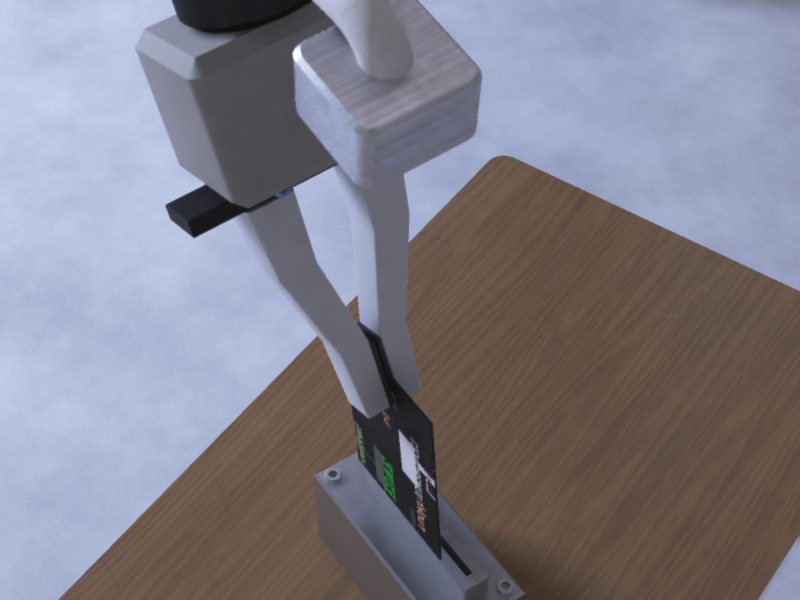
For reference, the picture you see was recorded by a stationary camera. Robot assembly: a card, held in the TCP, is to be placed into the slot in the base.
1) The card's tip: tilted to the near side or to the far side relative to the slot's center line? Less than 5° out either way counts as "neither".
neither

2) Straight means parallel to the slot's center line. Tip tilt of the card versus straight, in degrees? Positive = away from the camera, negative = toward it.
+2°

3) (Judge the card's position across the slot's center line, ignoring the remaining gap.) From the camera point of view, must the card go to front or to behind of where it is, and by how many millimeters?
To front, 1 mm

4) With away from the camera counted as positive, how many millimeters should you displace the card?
-1 mm

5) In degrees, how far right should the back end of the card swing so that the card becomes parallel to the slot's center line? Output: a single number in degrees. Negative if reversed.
3

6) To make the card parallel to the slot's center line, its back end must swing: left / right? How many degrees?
3° right

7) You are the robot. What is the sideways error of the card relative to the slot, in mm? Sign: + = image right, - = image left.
-10 mm

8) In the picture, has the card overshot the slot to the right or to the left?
It has overshot to the left.
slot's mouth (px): (425, 521)
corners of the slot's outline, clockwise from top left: (381, 473), (387, 470), (472, 573), (466, 576)
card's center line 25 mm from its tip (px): (395, 471)
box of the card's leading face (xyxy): [360, 460, 439, 557]
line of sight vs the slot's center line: 34°
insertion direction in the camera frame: [0.01, 0.67, 0.75]
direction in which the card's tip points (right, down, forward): [0.05, 0.64, 0.77]
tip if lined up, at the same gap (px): (425, 509)
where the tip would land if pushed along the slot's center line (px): (399, 520)
